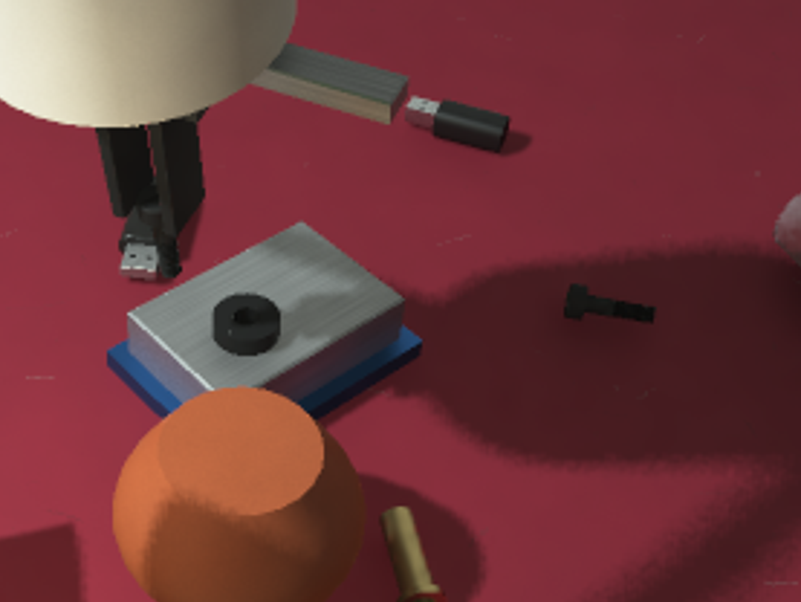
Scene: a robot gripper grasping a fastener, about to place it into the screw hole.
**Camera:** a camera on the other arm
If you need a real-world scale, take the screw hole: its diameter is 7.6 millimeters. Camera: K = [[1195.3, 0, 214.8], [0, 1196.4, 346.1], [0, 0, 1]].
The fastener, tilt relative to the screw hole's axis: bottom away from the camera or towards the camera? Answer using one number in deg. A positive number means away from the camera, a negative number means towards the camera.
+3.3
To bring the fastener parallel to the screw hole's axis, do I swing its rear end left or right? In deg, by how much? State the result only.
Right, 6.1°
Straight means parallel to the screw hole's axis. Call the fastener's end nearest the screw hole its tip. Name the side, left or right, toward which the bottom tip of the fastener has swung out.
right
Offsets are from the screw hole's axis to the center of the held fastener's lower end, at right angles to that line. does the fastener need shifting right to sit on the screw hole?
yes
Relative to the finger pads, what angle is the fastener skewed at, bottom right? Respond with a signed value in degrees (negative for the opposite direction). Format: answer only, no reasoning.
+3.8
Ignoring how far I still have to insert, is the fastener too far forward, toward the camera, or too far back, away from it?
It's too far forward.
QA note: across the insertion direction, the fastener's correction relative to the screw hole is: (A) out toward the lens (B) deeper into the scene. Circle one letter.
B
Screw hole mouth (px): [246, 316]
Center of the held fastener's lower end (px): [171, 271]
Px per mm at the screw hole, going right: 3.5
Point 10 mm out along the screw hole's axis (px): [247, 290]
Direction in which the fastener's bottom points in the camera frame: [0.10, 0.66, 0.75]
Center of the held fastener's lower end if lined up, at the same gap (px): [248, 256]
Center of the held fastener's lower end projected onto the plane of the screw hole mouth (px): [173, 331]
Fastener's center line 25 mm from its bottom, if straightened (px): [169, 198]
